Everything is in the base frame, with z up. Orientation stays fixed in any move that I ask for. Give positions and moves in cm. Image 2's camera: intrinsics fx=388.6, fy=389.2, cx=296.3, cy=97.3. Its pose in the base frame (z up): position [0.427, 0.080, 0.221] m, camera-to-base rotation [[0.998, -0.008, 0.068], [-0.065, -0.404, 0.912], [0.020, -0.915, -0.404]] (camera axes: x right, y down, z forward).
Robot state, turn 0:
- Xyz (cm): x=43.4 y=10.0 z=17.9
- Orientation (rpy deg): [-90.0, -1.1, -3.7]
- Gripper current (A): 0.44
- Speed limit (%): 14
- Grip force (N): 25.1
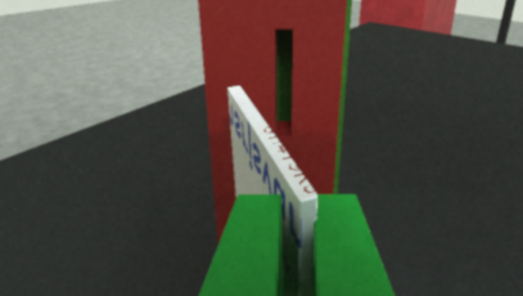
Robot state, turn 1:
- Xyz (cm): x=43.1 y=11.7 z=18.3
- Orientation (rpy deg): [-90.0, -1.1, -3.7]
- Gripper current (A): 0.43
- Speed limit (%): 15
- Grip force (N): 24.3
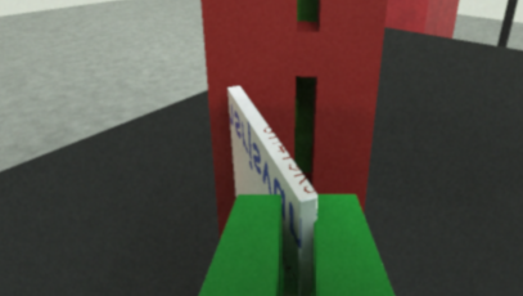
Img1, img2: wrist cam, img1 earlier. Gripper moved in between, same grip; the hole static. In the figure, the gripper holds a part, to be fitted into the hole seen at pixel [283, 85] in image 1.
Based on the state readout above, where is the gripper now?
x=43.1 y=11.7 z=18.3

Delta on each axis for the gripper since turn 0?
x=-0.3 y=1.7 z=0.4
